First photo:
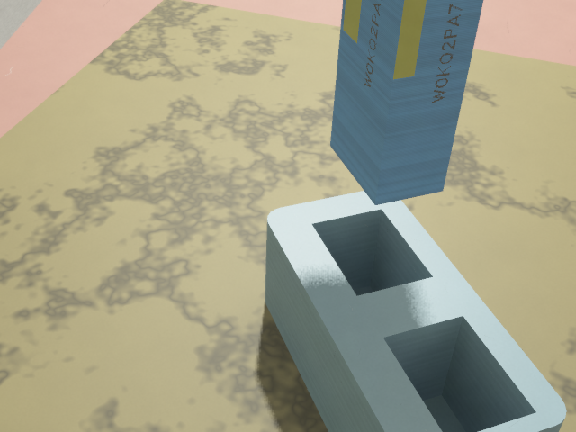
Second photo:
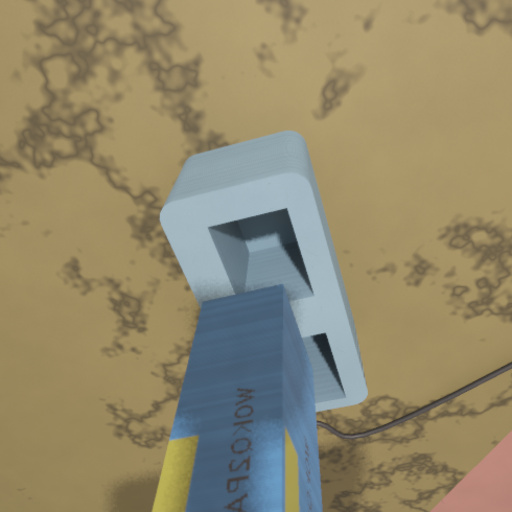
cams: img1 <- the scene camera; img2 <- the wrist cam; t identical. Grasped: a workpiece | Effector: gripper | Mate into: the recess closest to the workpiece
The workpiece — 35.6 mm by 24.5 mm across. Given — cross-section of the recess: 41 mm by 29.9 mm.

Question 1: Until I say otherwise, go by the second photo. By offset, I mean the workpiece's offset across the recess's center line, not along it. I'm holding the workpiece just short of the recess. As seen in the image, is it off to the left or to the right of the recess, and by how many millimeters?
To the right, 1 mm
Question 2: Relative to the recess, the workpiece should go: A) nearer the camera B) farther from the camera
A
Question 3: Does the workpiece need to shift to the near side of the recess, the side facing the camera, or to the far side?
near
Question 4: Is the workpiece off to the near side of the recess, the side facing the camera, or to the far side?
far
